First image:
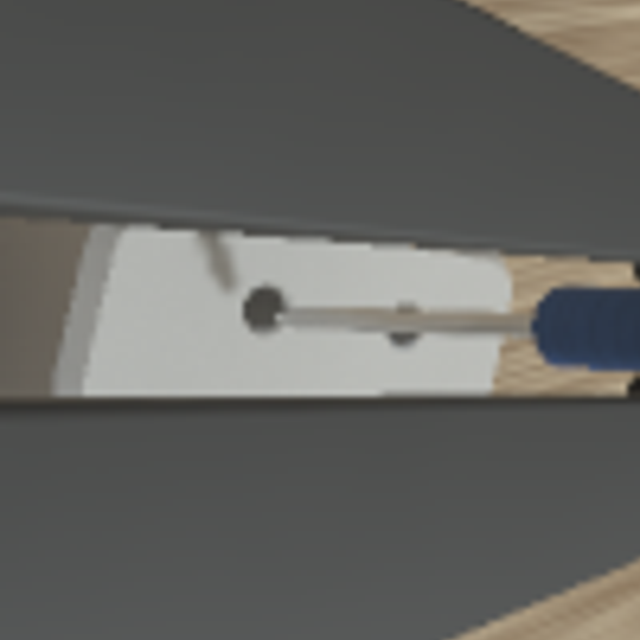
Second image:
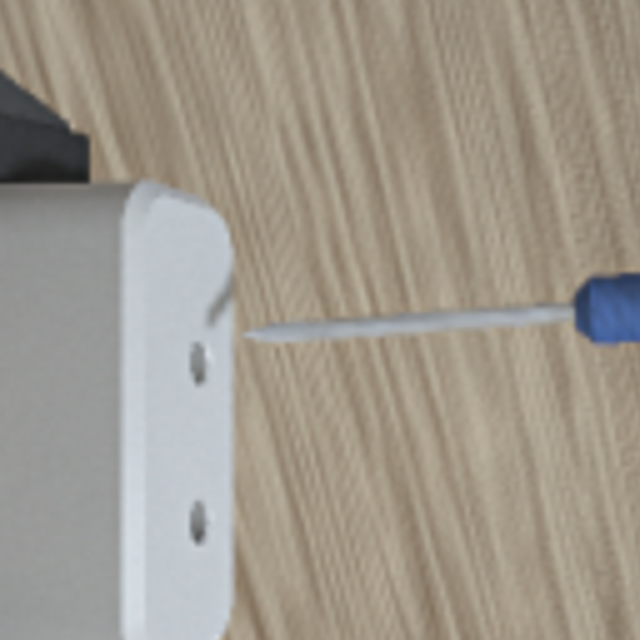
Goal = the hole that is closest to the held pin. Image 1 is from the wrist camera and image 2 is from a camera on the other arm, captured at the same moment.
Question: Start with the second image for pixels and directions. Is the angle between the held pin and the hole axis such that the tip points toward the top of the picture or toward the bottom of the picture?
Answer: Down
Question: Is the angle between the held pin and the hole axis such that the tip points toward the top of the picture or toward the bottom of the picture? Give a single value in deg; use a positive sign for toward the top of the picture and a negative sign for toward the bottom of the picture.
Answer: -4
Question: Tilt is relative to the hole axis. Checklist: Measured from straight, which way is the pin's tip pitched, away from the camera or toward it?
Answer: The tip is pitched 9° toward the camera.
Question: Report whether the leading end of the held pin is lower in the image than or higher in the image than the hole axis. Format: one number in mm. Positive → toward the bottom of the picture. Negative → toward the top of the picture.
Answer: -2.8
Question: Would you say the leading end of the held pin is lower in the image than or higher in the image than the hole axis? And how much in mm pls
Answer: 2.8 mm higher
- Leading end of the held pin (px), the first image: (276, 316)
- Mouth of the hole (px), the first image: (266, 308)
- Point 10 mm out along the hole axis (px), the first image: (345, 328)
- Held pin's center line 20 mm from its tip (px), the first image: (431, 322)
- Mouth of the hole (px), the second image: (201, 362)
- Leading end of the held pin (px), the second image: (243, 335)
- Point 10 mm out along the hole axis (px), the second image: (293, 362)
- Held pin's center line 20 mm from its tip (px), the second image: (437, 321)
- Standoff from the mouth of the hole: 4.6 mm
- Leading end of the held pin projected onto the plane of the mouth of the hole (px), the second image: (200, 335)
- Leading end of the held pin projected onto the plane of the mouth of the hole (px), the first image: (240, 307)
